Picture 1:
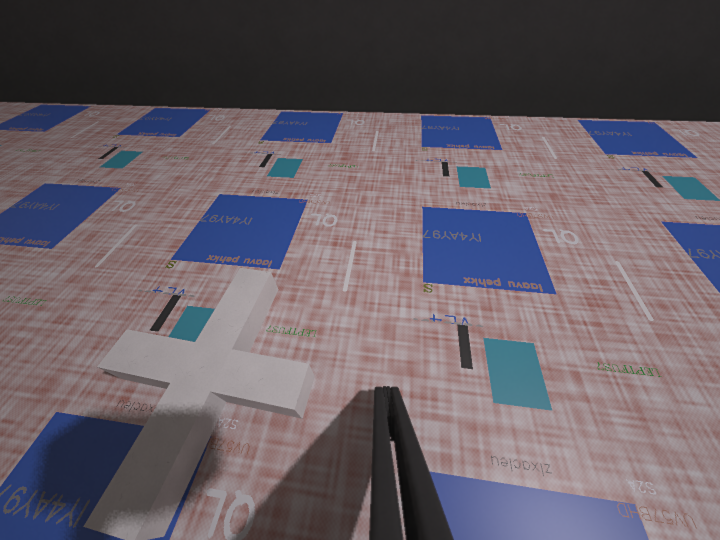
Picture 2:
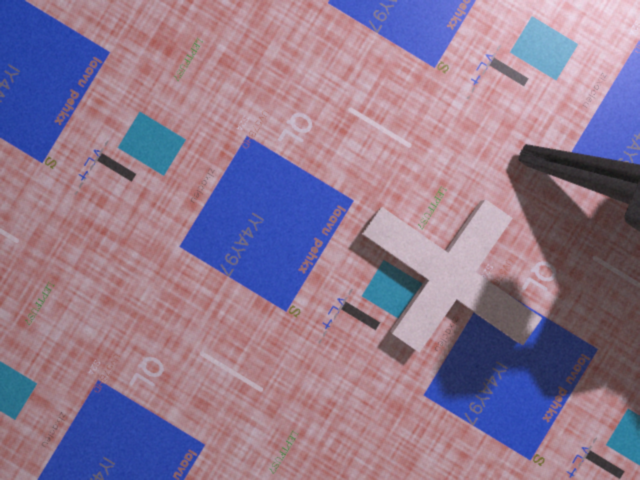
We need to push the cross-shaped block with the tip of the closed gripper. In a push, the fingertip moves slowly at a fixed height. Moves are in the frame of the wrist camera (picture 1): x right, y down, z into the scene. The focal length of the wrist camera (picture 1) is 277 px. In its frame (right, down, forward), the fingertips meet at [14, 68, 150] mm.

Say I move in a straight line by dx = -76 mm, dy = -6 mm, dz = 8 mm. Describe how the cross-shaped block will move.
It slides along with almost no turn.

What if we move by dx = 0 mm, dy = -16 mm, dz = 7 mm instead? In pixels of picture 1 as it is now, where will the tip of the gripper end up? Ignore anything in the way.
[385, 363]

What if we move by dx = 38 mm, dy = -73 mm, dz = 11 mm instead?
[449, 261]

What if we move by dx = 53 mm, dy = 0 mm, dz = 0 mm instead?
[485, 396]

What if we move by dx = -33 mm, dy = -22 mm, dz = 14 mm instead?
[327, 347]

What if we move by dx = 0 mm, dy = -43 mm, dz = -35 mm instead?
[394, 330]

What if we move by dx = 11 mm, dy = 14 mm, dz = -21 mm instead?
[413, 446]
